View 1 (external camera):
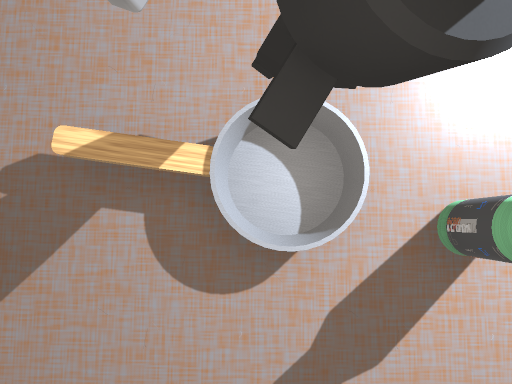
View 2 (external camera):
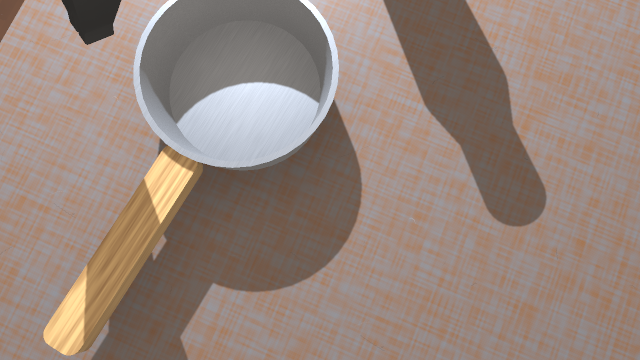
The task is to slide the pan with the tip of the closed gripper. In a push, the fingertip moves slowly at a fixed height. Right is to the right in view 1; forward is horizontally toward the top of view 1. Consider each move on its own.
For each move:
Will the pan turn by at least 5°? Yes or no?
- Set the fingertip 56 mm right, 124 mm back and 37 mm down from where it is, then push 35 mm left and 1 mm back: Yes
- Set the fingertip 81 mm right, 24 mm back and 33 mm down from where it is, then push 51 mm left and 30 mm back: No
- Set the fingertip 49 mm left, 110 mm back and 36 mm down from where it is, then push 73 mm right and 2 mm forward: Yes
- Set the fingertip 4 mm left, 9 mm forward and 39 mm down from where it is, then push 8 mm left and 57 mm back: Yes
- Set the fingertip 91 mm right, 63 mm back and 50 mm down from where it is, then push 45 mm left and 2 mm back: No
